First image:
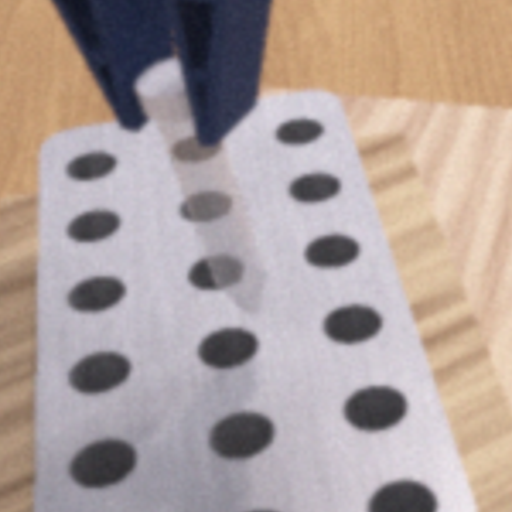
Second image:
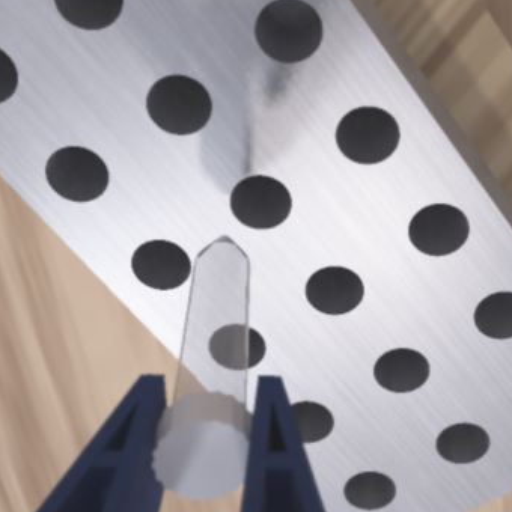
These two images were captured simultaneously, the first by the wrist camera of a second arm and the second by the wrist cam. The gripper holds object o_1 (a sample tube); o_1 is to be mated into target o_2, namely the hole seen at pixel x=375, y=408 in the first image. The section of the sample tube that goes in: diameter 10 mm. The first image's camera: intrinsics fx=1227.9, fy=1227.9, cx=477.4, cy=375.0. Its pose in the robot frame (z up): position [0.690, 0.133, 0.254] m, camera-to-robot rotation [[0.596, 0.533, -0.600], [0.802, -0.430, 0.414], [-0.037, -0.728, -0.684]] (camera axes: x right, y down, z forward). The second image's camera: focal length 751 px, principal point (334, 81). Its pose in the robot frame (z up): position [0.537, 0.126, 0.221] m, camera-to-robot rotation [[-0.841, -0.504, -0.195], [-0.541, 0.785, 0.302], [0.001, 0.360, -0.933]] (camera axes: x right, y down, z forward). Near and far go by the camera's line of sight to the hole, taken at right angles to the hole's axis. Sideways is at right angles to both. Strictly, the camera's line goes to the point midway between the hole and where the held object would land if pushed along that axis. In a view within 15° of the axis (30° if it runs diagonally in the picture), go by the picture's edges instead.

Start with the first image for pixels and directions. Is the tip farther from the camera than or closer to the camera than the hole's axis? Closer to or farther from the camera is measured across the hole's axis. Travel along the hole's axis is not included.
Farther

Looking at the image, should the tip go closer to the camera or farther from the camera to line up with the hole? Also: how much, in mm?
23.5 mm closer

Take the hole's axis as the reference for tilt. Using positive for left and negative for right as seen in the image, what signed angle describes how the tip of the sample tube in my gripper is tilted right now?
-5.6°

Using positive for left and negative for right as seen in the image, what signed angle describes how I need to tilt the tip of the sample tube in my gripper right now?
5.6°

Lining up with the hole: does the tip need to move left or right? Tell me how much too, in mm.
19.9 mm right
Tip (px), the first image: (253, 310)
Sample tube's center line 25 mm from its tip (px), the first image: (217, 207)
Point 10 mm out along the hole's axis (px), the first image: (370, 369)
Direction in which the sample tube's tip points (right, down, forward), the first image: [0.14, 0.72, 0.69]
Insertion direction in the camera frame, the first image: [0.04, 0.73, 0.68]
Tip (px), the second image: (224, 240)
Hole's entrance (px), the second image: (77, 174)
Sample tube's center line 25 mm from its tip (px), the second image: (216, 323)
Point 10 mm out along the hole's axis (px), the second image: (59, 200)
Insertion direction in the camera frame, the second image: [0.00, -0.36, 0.93]
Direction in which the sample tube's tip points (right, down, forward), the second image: [-0.09, -0.32, 0.94]
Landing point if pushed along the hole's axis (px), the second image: (230, 214)
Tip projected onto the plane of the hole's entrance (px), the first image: (260, 345)

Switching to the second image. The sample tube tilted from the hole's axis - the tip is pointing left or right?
Left

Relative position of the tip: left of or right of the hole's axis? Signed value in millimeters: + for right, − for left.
30.5
